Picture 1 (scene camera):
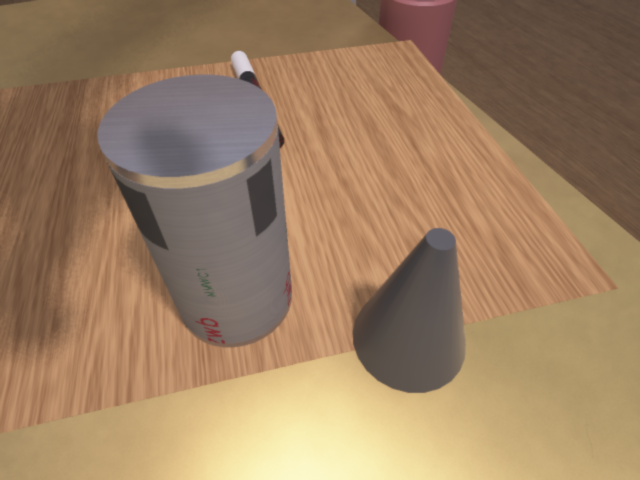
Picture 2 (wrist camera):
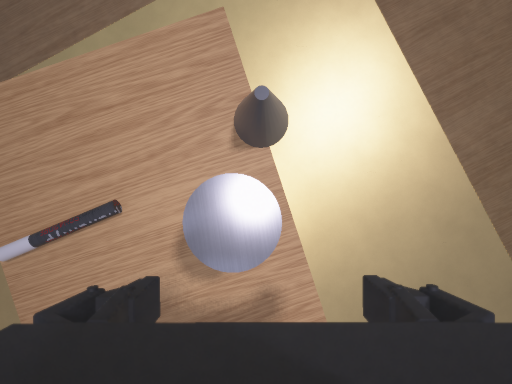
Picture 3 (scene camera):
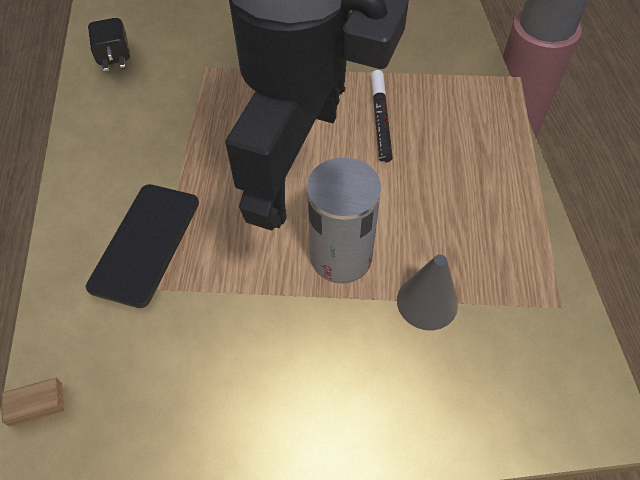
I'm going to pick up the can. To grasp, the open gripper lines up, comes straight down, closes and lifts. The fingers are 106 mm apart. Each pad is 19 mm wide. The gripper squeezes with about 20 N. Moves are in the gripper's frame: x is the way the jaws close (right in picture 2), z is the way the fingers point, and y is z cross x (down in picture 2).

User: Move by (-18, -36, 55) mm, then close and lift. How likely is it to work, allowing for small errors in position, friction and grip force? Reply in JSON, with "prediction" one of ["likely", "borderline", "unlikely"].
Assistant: {"prediction": "likely"}

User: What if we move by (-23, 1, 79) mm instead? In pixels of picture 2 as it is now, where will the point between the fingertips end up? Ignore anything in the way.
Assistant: (232, 258)

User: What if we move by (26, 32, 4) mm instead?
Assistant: (310, 352)
